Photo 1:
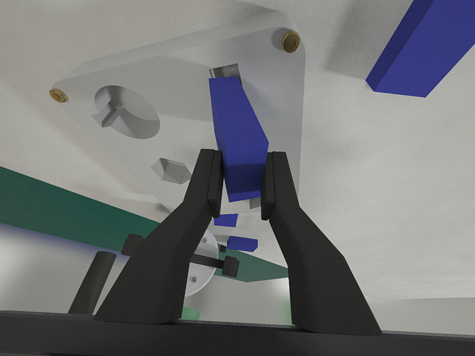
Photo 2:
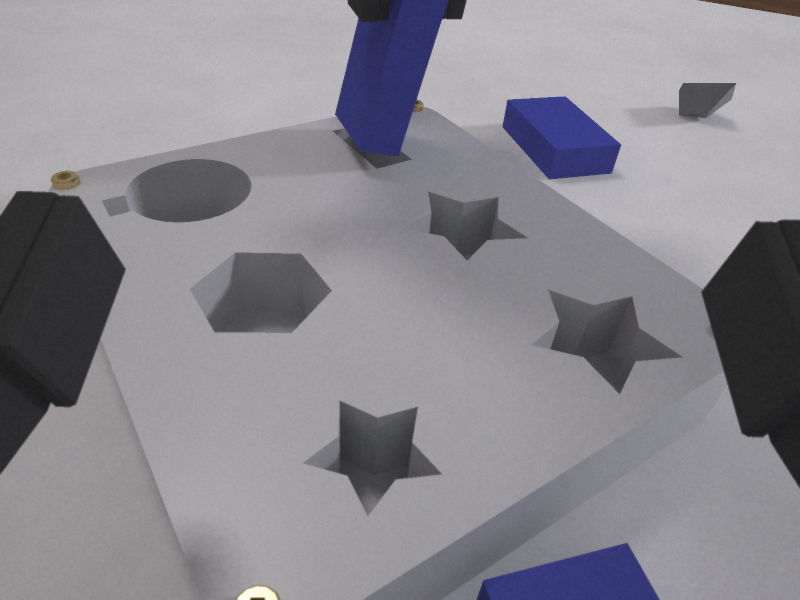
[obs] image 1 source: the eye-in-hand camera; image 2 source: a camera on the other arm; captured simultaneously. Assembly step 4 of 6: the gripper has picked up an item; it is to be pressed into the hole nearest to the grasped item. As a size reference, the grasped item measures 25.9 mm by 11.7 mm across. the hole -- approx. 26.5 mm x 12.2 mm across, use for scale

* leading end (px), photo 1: x=224, y=107
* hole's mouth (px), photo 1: x=231, y=96
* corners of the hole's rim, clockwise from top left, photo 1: x=208, y=69, x=237, y=63, x=249, y=119, x=226, y=122
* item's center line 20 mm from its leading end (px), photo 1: x=232, y=133
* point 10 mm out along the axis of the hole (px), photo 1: x=229, y=109
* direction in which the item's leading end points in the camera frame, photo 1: [-0.20, -0.76, 0.62]
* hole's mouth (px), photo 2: x=371, y=144
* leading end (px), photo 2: x=365, y=134
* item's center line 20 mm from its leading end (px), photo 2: x=384, y=66
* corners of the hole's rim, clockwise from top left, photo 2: x=332, y=130, x=366, y=123, x=412, y=159, x=376, y=168
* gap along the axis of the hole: 5 mm
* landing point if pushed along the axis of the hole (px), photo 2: x=365, y=149
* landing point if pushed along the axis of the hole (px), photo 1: x=225, y=101

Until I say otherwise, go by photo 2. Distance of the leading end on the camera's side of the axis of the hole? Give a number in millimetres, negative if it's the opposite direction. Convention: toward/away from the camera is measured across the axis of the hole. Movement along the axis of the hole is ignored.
3

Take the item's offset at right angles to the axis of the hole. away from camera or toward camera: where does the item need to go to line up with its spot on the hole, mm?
away from camera, 3 mm

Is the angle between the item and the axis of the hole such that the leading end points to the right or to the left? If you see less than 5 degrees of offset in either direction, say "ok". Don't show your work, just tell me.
left

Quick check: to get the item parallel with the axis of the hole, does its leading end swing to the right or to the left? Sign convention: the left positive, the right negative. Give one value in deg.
-14

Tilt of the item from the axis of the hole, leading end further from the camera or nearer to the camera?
nearer

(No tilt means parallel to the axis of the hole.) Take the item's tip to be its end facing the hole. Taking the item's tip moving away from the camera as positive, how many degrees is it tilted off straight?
-7°

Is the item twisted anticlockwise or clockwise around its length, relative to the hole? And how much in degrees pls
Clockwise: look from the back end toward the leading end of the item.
13 degrees clockwise

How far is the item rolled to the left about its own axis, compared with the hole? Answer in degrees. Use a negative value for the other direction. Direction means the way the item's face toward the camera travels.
13

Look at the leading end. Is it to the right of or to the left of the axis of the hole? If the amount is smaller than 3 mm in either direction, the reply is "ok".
ok
